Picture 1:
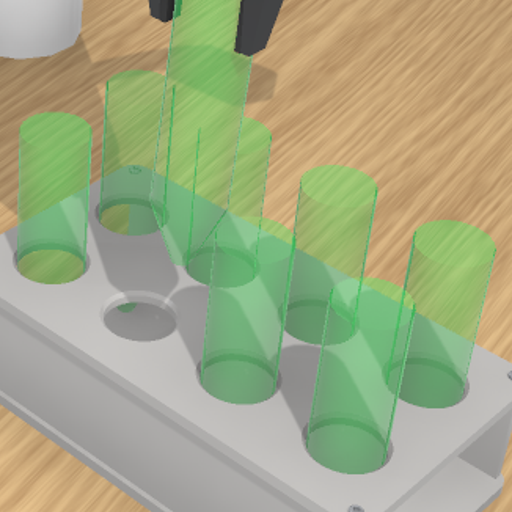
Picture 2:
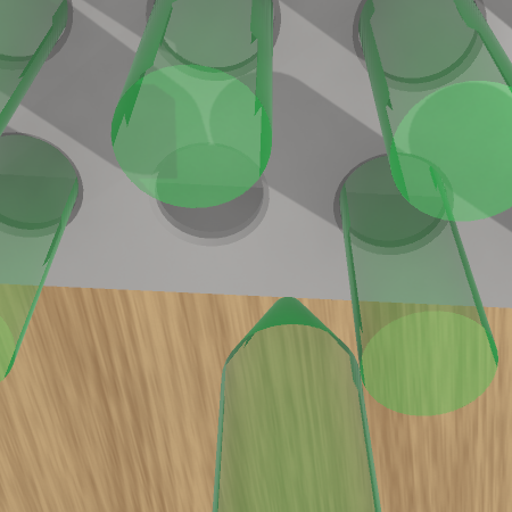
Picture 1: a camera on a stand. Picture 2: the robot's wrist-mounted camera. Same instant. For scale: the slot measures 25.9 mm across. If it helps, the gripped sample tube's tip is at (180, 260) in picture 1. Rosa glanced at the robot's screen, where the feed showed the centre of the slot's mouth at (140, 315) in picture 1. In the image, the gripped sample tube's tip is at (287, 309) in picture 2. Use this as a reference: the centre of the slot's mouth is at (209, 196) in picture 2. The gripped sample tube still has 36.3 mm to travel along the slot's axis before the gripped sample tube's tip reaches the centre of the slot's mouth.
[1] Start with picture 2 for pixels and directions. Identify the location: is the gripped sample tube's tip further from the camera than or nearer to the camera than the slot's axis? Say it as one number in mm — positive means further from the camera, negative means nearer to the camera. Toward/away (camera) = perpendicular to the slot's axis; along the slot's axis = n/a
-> 4.2
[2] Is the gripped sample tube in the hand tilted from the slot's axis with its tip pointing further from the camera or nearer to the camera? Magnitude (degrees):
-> 4° further
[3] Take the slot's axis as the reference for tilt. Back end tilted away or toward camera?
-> toward
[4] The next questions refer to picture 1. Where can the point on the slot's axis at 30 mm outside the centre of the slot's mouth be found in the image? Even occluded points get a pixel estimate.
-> (145, 246)
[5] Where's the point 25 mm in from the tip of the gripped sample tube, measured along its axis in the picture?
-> (189, 196)
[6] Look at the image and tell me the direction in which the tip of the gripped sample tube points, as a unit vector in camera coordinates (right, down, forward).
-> [-0.06, 0.85, 0.53]
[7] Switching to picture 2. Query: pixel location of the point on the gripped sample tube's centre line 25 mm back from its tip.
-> (291, 389)
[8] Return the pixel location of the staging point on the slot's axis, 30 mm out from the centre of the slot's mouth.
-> (199, 270)
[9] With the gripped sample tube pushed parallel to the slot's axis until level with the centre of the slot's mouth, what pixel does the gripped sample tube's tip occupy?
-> (286, 215)
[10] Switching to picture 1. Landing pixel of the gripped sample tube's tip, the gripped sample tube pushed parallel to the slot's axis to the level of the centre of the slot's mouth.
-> (172, 345)
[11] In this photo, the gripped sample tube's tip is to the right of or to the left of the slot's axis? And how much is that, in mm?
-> 11.9 mm right
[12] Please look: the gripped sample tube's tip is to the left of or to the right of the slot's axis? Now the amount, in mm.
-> 11.9 mm right
